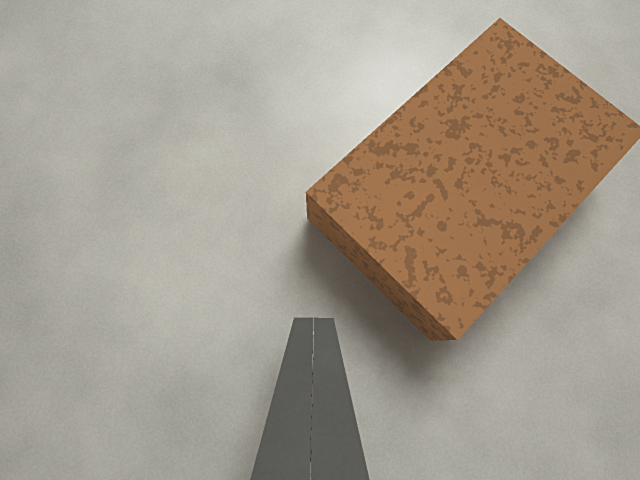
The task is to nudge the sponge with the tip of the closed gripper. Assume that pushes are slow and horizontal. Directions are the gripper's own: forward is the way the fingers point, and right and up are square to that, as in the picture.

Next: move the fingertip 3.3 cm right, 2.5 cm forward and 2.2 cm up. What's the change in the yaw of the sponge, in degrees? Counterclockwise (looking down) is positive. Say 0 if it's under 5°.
0
